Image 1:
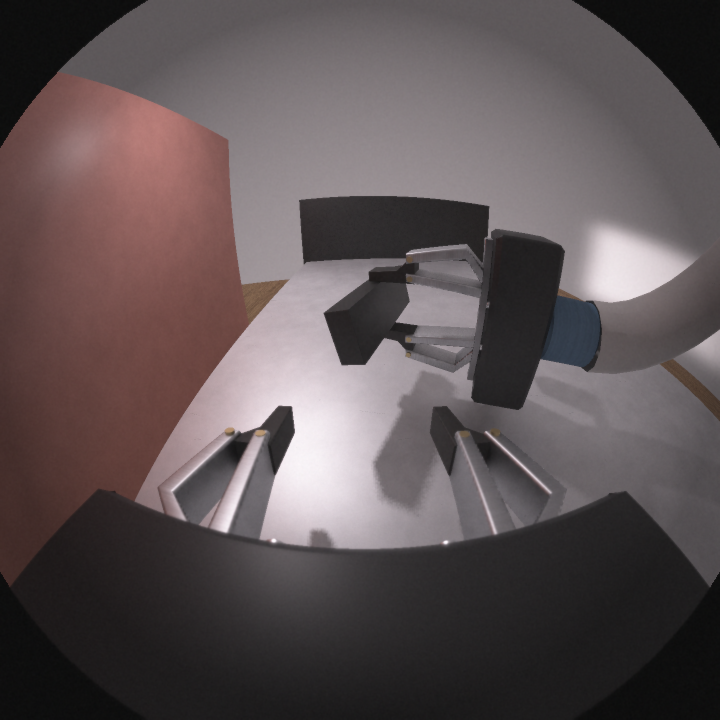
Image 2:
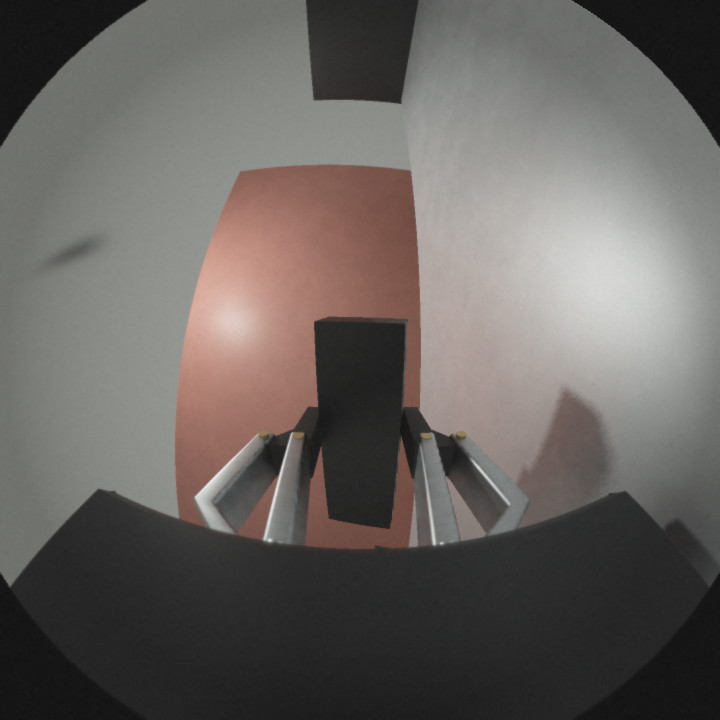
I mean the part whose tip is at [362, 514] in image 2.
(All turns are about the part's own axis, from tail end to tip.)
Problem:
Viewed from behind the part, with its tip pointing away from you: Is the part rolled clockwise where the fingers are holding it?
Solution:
Yes
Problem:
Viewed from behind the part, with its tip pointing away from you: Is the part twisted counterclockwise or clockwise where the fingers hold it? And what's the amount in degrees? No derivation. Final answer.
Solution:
Clockwise, 12°
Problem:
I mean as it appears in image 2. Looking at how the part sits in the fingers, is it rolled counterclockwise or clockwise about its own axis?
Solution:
Clockwise
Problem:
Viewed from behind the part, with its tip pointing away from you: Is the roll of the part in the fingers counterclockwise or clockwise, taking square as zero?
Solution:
Clockwise
